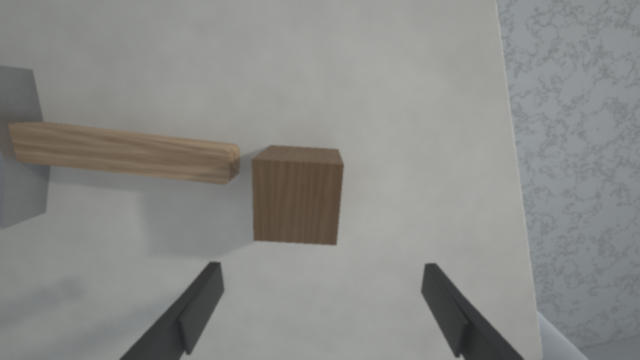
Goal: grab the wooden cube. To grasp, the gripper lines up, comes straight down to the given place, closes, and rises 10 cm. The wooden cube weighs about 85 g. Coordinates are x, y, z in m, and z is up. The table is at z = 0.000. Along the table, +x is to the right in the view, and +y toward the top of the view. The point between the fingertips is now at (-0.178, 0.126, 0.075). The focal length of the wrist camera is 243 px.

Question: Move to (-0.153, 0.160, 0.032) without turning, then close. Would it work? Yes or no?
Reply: No

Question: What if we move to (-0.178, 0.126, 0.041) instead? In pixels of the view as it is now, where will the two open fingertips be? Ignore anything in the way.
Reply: (242, 242) and (402, 243)

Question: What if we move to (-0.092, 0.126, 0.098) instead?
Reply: (392, 311) and (635, 313)

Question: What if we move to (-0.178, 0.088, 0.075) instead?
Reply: (230, 329) and (414, 331)

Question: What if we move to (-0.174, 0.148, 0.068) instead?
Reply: (230, 233) and (429, 234)

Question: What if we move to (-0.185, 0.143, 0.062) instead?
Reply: (215, 235) and (404, 236)

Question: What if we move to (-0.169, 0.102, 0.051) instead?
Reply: (254, 281) and (416, 283)

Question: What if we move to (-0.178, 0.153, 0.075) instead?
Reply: (217, 232) and (428, 233)
